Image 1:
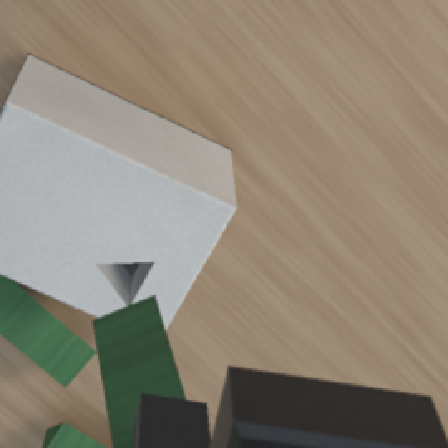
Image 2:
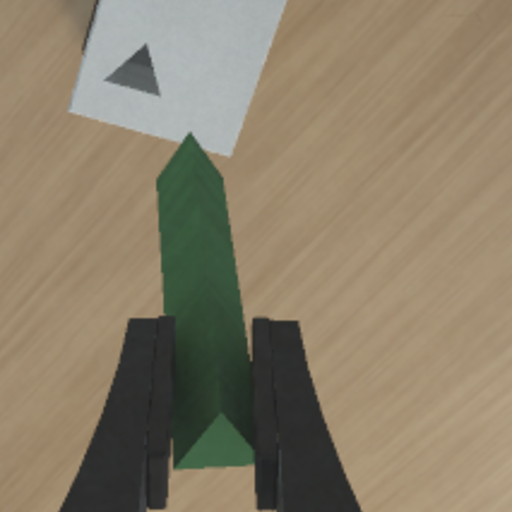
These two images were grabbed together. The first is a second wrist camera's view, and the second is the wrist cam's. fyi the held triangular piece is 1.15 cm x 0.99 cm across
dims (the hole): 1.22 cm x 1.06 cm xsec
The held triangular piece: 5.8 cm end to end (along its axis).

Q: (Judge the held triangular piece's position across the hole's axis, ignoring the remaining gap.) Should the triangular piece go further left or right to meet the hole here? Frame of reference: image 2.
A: left
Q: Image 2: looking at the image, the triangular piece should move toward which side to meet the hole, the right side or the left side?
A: the left side
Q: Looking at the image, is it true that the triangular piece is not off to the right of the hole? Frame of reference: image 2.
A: No
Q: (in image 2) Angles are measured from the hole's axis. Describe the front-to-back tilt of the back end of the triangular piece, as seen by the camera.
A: Leaning away from the camera
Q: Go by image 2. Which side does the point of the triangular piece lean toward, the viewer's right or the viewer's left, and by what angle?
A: The viewer's left, 5.8°
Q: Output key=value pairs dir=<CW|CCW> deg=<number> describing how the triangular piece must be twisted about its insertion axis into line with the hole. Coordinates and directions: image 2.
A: dir=CW deg=16.8
